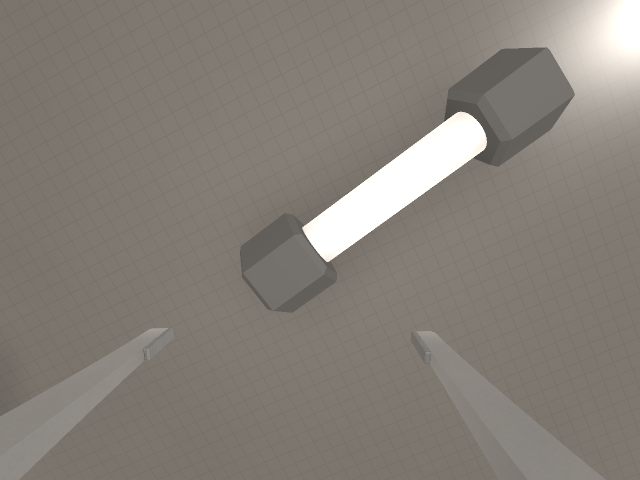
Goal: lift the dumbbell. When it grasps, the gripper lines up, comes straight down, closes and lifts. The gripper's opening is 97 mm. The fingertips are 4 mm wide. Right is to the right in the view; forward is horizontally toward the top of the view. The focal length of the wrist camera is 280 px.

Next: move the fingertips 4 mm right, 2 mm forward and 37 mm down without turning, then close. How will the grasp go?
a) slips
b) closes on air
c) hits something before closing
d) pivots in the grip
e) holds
a

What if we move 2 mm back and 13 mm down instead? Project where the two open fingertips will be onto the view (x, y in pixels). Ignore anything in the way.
(189, 323) and (401, 325)

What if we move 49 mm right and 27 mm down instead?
(298, 308) and (492, 310)

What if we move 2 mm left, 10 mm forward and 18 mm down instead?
(188, 294) and (394, 296)

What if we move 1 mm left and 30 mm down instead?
(202, 305) and (389, 307)

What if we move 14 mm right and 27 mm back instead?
(210, 391) and (440, 395)

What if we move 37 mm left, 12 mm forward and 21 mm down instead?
(119, 288) and (319, 290)

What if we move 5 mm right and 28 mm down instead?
(212, 307) and (403, 308)
